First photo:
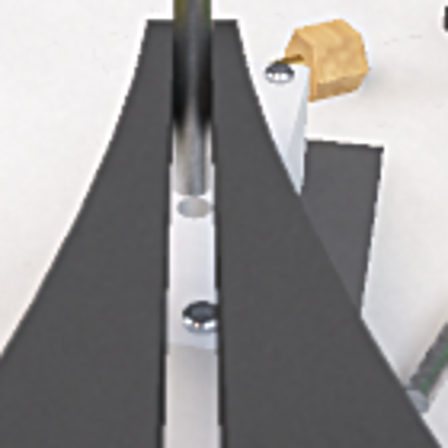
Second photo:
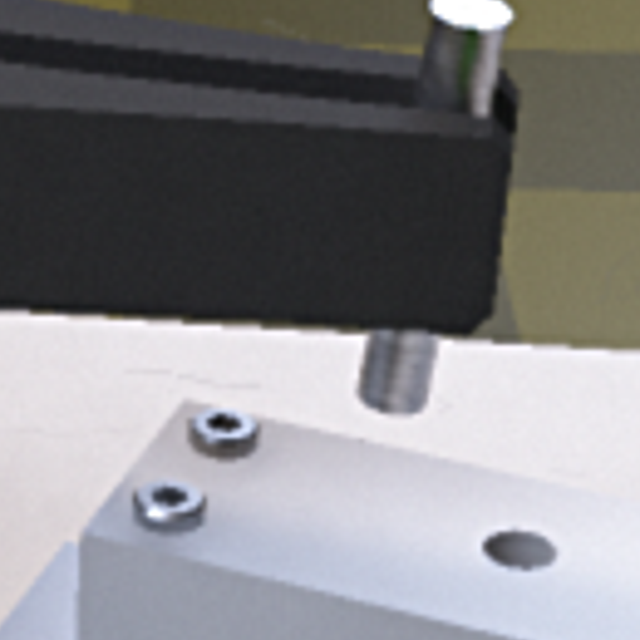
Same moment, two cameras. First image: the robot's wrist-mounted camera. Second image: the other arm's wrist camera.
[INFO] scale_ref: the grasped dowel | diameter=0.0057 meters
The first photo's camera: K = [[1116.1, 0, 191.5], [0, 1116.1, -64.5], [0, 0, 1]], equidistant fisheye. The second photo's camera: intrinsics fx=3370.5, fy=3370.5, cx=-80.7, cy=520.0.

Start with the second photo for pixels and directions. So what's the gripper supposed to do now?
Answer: Tilt the grasped dowel's top 5.0° left, pivoting on its tip. Shift the grasped dowel 11 mm right and 1 mm closer to the camera. Then guide it straight in.
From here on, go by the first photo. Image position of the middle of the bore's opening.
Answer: (194, 207)
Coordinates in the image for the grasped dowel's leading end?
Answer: (191, 187)
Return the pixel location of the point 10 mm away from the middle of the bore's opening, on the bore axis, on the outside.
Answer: (194, 158)
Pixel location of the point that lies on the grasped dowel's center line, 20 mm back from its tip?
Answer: (192, 68)
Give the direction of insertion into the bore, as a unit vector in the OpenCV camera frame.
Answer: [0.00, 0.92, 0.38]
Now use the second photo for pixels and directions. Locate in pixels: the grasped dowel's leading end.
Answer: (391, 397)
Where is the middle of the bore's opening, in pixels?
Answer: (520, 550)
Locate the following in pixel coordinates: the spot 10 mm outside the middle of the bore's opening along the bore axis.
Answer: (534, 442)
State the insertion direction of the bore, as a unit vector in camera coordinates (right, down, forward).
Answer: [-0.01, 0.85, 0.52]
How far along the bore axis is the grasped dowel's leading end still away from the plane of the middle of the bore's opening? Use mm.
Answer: 12 mm
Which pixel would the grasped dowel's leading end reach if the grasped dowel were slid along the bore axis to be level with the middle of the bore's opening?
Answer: (377, 530)
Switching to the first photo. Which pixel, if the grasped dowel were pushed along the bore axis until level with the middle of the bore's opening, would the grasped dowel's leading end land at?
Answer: (191, 250)
